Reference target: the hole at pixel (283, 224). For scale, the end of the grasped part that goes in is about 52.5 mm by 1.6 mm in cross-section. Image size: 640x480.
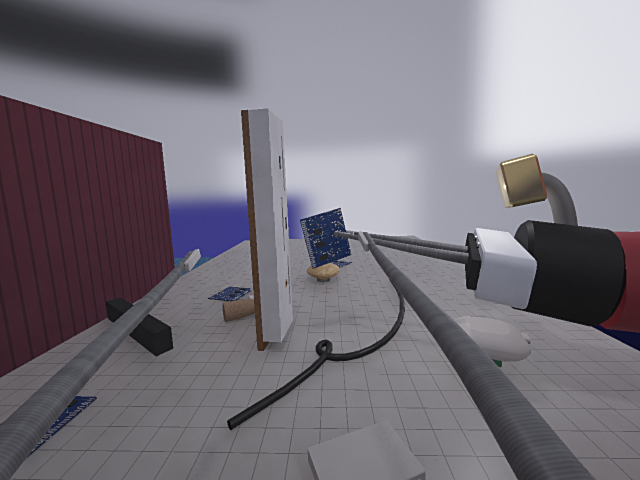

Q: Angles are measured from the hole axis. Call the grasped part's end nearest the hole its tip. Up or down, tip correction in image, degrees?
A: Up 16°
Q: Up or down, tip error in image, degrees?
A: Down 16°
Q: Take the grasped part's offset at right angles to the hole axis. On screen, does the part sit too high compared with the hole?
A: No
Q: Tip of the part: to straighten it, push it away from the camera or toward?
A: Away
